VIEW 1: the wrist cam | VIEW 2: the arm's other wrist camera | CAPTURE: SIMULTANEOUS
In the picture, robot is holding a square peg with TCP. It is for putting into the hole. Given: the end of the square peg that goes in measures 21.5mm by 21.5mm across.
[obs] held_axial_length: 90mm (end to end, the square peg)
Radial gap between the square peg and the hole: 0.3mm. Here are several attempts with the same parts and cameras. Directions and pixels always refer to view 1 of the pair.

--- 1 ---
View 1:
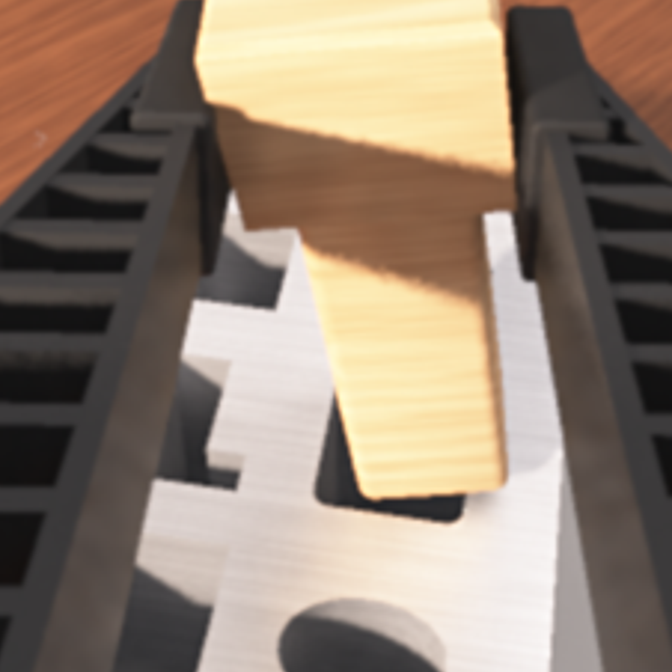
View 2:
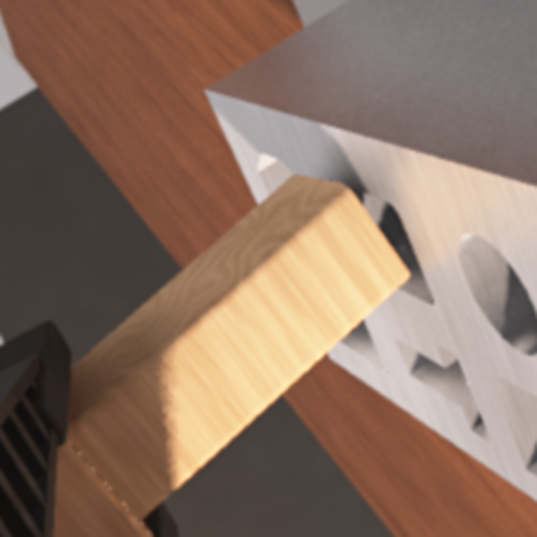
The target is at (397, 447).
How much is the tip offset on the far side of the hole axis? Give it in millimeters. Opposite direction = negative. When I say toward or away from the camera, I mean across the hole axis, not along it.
1.9

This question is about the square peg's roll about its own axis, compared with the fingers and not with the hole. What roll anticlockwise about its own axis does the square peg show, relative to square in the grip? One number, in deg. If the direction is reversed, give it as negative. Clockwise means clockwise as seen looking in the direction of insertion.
0.0
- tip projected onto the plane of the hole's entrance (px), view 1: (432, 438)

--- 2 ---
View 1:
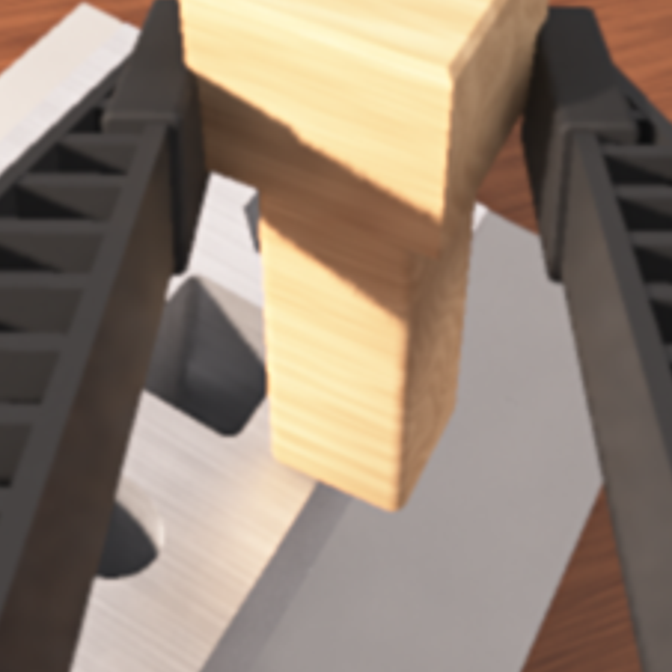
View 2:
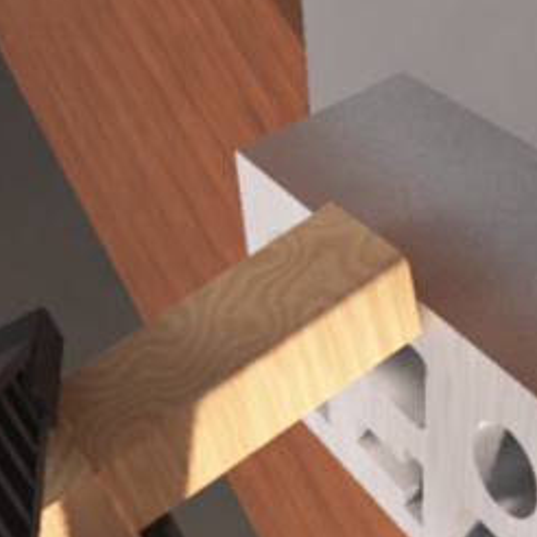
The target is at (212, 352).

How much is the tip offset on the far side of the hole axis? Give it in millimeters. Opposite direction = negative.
-8.3

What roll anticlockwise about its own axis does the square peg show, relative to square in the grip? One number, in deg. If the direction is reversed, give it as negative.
-25.0
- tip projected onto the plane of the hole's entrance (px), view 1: (364, 432)

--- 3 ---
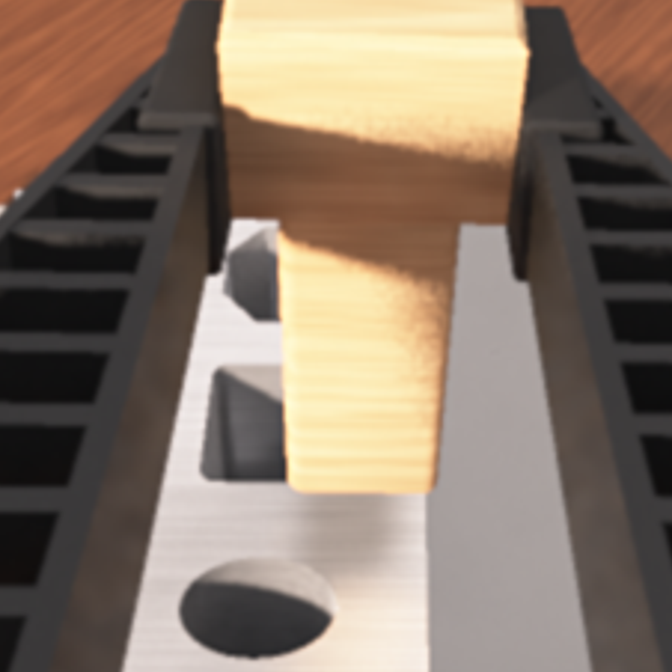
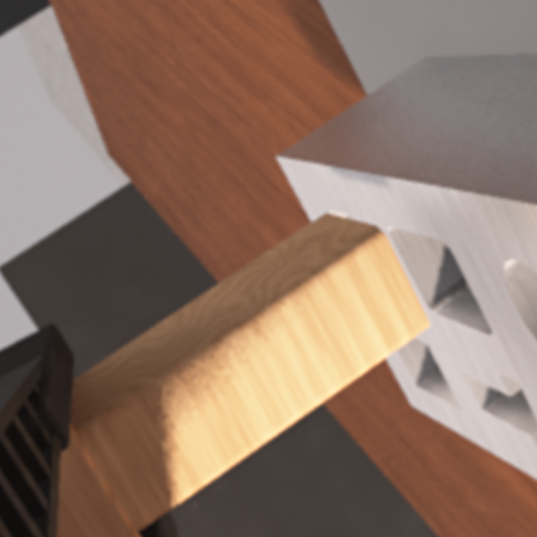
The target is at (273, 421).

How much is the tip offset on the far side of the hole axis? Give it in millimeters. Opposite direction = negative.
-12.0

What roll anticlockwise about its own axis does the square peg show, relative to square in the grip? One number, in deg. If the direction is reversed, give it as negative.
0.0
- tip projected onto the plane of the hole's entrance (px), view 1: (365, 481)

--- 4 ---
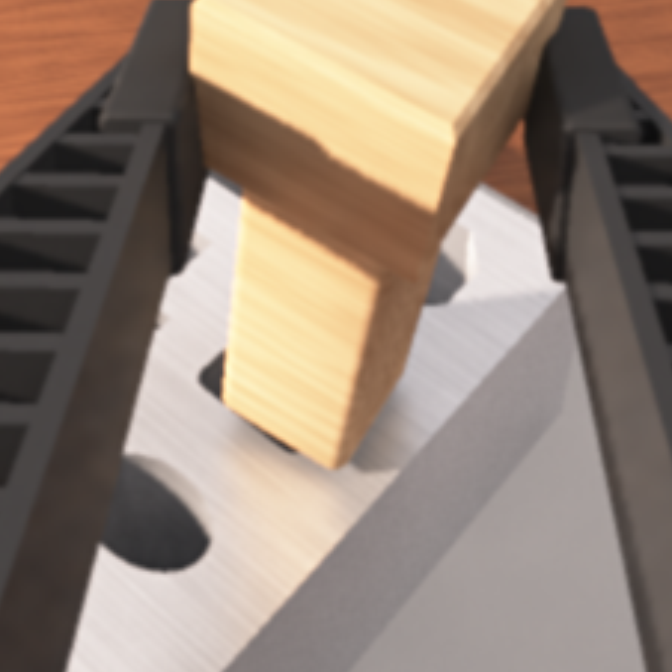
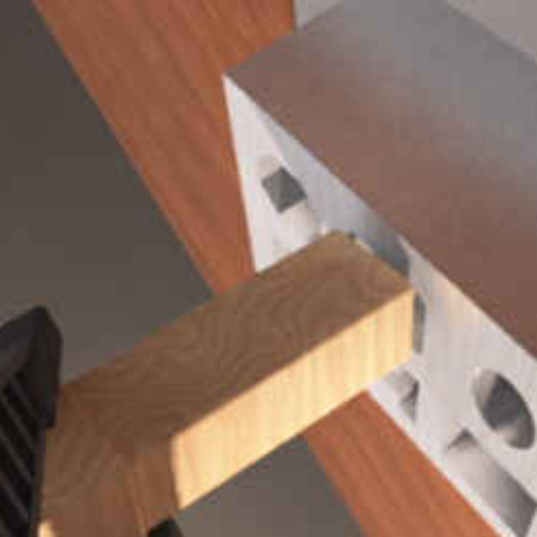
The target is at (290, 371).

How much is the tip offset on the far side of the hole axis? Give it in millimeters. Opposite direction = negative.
-5.2

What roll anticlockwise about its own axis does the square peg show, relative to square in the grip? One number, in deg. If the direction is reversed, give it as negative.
-28.9
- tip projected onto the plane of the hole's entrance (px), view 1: (315, 398)
